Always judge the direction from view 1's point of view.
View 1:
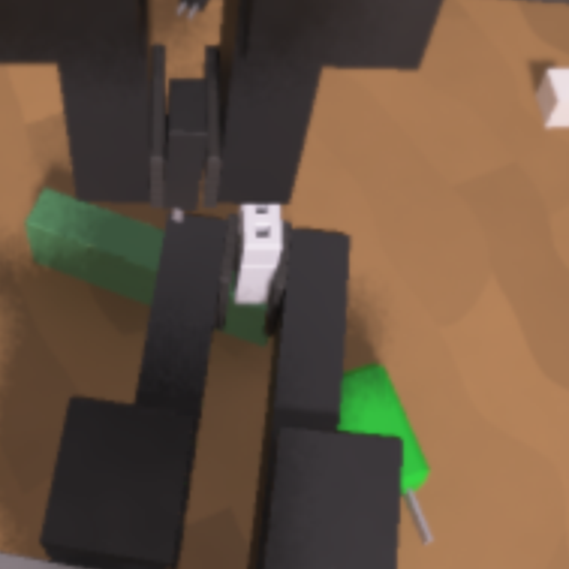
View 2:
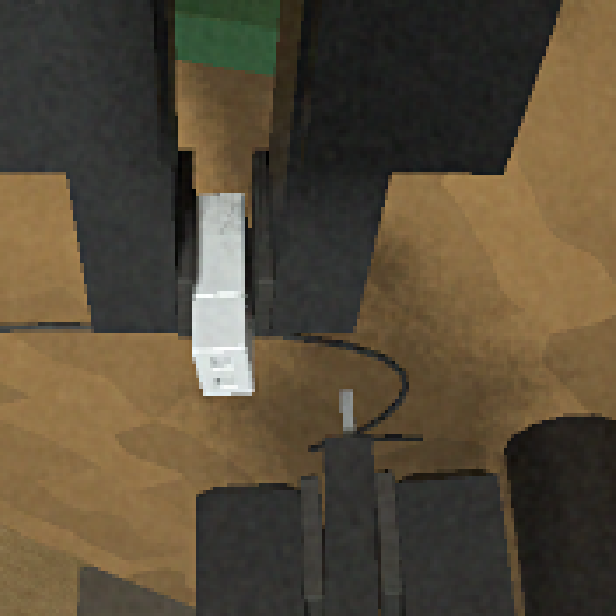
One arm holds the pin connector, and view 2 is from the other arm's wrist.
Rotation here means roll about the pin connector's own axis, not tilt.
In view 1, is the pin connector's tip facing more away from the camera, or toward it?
Away
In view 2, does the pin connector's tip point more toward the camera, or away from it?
Away
